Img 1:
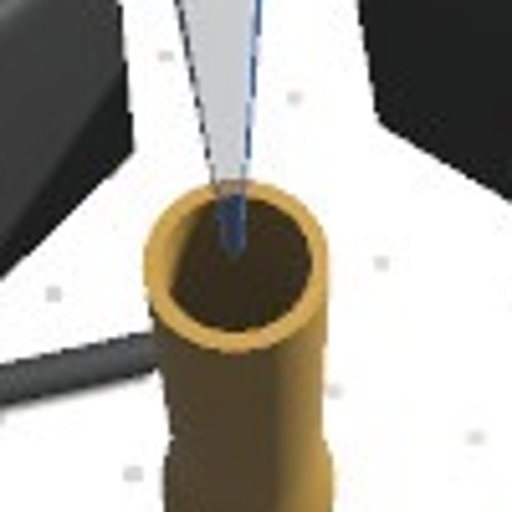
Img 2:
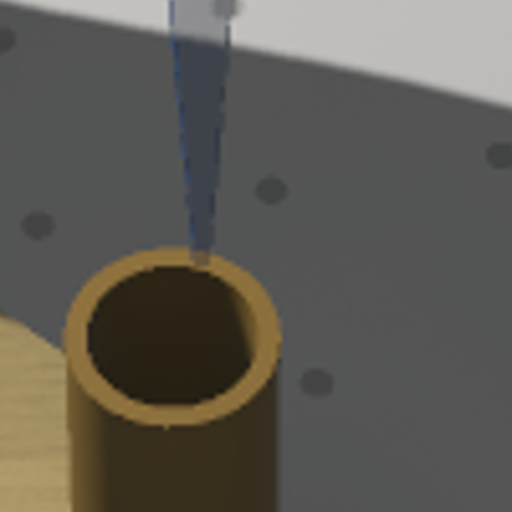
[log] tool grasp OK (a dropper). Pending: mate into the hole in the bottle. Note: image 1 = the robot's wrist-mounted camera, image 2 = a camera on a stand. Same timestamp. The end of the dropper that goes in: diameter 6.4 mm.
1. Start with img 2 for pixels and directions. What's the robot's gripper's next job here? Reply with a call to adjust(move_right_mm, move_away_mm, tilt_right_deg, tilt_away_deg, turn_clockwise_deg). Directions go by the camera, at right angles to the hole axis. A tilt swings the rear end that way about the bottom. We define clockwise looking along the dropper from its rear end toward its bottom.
adjust(-2.2, -1.3, 0, 0, 0)
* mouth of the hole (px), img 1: [236, 263]
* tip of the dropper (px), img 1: [233, 252]
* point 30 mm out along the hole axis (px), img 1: [227, 106]
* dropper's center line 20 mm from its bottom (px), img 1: [227, 147]
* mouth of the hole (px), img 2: [172, 336]
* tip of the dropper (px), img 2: [201, 258]
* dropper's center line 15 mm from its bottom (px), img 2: [201, 139]
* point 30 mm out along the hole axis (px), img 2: [170, 99]
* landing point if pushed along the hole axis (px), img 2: [201, 322]
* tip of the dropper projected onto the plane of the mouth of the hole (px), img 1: [235, 290]
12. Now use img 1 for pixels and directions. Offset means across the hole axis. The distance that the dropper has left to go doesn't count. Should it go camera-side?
No.
